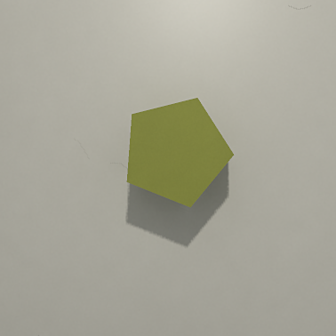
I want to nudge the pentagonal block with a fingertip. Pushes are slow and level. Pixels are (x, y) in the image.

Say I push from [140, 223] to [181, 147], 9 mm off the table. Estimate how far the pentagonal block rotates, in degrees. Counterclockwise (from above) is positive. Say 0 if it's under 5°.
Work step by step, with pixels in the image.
In the image, it goes mostly up.
The center of mass is at [176, 153].
The push's line passes through the center of mass.
Pushing up, through the center of mass, slides it with almost no turn.
Answer: 0
